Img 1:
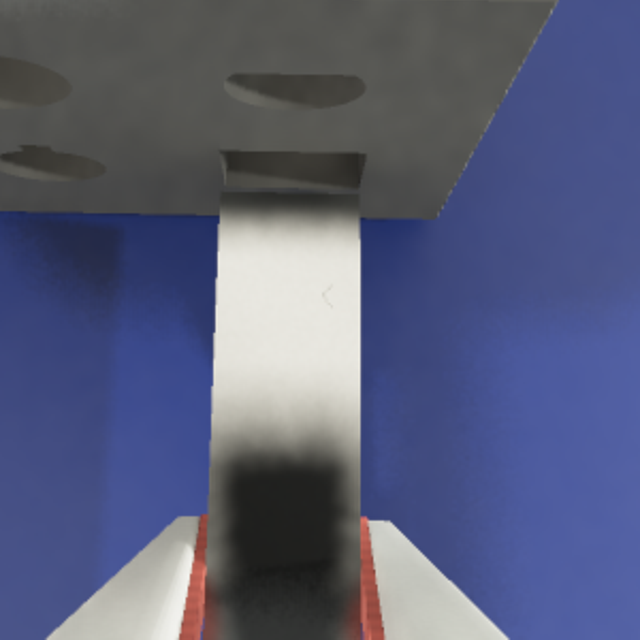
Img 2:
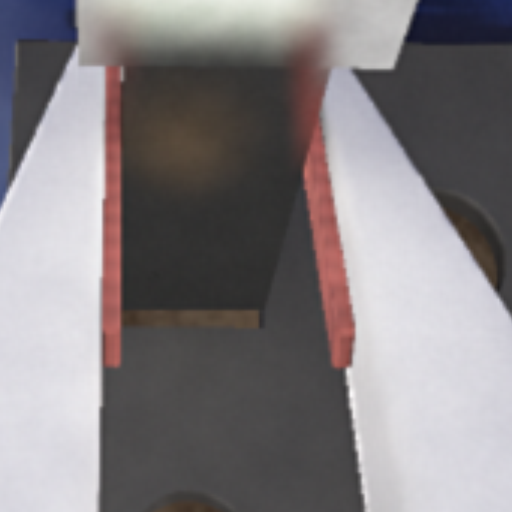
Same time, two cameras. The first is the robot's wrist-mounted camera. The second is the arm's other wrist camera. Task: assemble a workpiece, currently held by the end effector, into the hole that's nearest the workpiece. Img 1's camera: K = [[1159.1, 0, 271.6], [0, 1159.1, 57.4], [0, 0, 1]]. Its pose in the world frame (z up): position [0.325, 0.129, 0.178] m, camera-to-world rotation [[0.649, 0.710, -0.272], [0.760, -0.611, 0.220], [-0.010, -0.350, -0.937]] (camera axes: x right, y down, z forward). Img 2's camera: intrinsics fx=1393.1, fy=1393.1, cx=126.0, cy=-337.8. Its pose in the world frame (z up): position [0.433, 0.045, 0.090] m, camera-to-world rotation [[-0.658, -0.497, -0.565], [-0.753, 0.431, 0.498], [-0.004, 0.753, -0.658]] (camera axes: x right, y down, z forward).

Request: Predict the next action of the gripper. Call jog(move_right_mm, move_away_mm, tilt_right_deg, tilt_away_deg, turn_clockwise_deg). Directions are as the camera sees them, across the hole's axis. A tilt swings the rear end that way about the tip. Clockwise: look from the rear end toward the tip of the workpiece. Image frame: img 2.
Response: jog(-0.3, 0.2, 0, 0, 0)
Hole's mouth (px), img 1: (292, 171)
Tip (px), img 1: (289, 208)
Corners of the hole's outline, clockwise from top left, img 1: (218, 150), (367, 153), (358, 189), (225, 186)
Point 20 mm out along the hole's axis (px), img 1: (290, 327)
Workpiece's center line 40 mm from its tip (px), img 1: (283, 547)
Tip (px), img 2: (189, 234)
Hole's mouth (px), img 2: (185, 247)
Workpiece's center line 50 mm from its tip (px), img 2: (213, 44)
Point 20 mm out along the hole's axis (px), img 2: (192, 186)
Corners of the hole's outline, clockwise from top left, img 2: (111, 172), (255, 173), (264, 327), (109, 326)
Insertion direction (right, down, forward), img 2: [-0.01, 0.66, 0.75]
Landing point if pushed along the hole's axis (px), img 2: (187, 249)
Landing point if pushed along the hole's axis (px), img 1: (290, 170)
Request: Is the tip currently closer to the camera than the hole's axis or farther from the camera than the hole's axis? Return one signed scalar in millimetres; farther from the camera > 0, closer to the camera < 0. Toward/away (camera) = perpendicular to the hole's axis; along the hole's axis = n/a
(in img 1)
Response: 0
